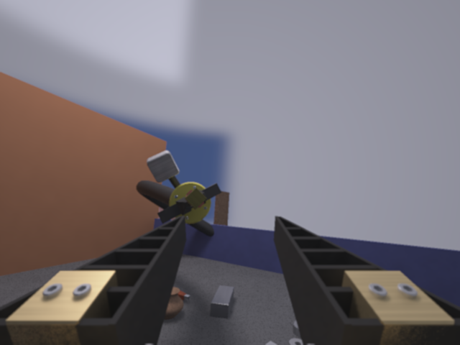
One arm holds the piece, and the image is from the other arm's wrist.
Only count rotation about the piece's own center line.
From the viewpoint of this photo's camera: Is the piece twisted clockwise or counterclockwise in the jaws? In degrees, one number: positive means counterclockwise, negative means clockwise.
16
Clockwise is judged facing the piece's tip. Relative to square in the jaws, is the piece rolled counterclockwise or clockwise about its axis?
counterclockwise
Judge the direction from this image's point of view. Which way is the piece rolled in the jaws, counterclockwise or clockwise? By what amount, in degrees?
counterclockwise, 16 degrees
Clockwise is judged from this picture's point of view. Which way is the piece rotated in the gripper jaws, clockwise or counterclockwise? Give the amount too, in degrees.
counterclockwise, 16 degrees
